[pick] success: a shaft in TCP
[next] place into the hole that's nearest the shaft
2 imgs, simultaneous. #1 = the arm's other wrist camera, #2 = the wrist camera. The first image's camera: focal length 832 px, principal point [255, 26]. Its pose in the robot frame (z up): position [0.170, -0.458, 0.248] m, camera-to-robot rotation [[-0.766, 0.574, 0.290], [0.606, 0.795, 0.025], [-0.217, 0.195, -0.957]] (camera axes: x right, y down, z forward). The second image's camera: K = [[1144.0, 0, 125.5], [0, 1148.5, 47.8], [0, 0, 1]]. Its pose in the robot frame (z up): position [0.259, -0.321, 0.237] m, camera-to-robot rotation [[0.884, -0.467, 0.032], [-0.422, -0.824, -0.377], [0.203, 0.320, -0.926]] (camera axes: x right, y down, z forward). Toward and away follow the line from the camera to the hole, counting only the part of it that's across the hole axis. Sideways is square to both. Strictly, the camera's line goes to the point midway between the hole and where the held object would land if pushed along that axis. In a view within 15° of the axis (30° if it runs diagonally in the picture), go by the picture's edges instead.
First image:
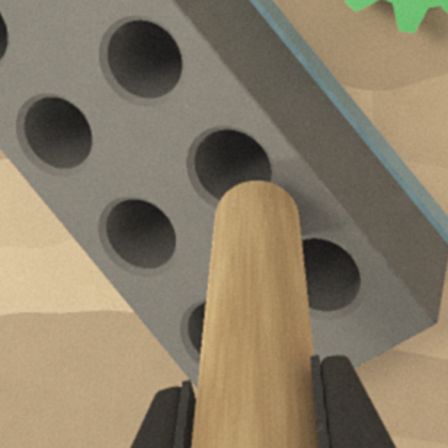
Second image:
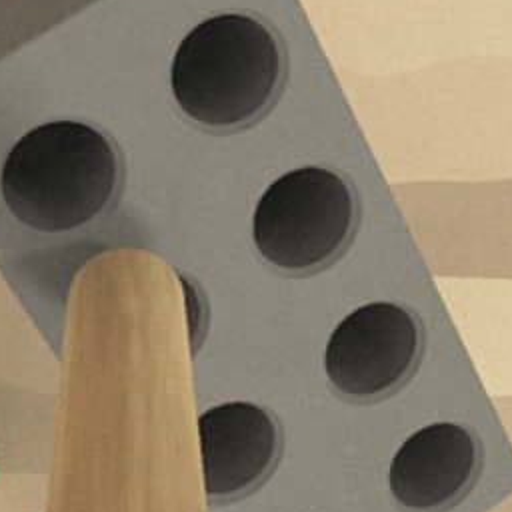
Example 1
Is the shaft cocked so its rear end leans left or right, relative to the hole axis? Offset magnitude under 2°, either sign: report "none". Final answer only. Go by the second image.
Left

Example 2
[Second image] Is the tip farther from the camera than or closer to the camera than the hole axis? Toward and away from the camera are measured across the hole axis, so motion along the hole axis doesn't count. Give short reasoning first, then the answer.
The second image: tip at [125, 298], hole at [151, 325]
The first image: tip at [257, 217], hole at [230, 170]
Let g be the gap along the axis, d the offset away from the second image's camera, and s the offset to the right in the second image
s ≈ -1.0 mm
In the second image it looks -5.6 mm out along the axis: 0.57 g + 0.82 d = -5.6
In the first image it looks 10.7 mm across the axis (right is positive): -0.97 d - 0.22 s = 10.7
Solving: g = 5.7 mm, d = -10.8 mm
Final answer: Closer

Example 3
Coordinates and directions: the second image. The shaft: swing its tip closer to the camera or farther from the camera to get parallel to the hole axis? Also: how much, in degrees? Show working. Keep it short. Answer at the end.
Tip at [125, 298]
50 mm back along its center line: [125, 496]
If it were straight, that would be at [253, 496]
The difference has a component of 60.3 px closer to the camera
At about 6.83 px/mm, that's 60.3 / 6.83 = 8.8 mm
Its rear end leans asin(8.8 / 50) = 10° that way, so its tip points farther from the camera
Final answer: Closer, 10°

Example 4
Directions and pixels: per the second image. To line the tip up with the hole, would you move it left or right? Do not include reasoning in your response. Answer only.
Right
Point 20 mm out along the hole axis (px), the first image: [198, 212]
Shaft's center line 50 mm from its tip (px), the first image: [257, 364]
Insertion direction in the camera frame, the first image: [0.30, -0.26, 0.92]
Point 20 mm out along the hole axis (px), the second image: [193, 390]
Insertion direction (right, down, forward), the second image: [-0.30, -0.26, 0.92]
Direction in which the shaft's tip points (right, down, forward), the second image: [0.00, -0.24, 0.97]
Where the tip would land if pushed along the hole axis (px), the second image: [115, 281]
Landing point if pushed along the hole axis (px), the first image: [264, 204]

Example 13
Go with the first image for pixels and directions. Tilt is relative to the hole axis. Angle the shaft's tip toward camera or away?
toward

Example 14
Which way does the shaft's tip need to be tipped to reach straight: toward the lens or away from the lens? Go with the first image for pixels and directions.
Toward the lens, by 11°.
